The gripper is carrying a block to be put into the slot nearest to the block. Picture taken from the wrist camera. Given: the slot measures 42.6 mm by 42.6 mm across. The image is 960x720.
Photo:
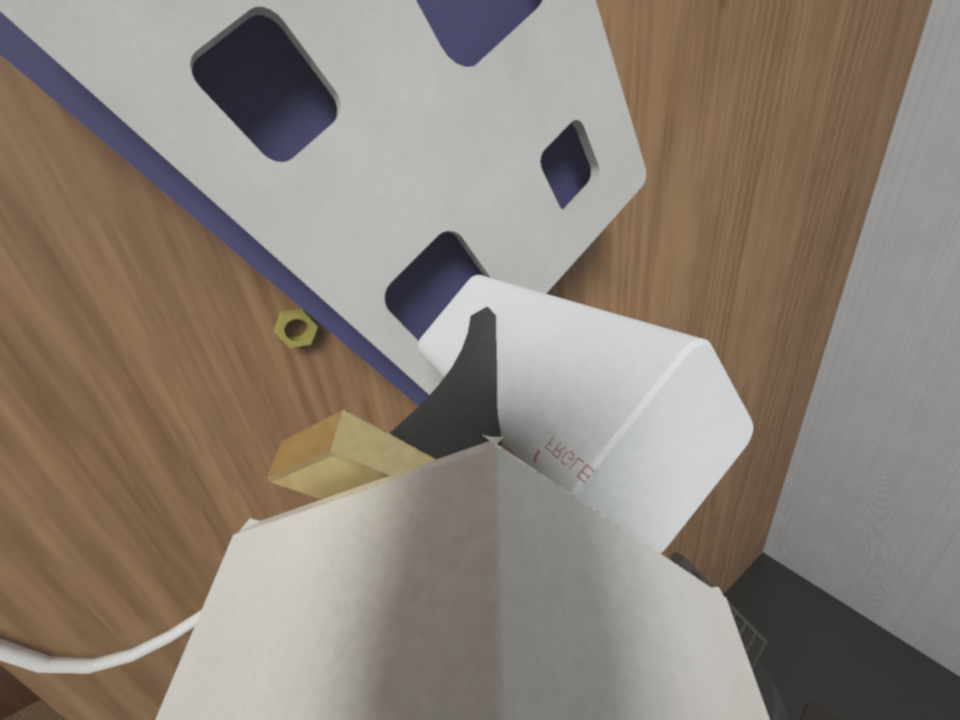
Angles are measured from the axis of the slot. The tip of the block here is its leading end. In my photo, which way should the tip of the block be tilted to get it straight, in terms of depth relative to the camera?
Toward the camera
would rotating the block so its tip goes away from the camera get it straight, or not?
no
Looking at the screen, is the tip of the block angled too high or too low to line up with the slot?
Too high
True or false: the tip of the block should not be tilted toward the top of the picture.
True
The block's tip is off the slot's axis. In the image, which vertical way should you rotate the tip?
Down
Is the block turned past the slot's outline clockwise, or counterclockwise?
counterclockwise
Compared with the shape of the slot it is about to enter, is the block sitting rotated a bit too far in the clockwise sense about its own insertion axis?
No
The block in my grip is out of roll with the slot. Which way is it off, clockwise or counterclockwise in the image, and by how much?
Counterclockwise, by 6.2°.
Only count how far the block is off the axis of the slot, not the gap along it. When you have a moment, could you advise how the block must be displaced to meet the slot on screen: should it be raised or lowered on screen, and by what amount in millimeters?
Raised, 10 mm
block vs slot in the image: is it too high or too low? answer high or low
low
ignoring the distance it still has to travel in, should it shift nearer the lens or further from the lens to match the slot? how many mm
nearer the lens, 5 mm
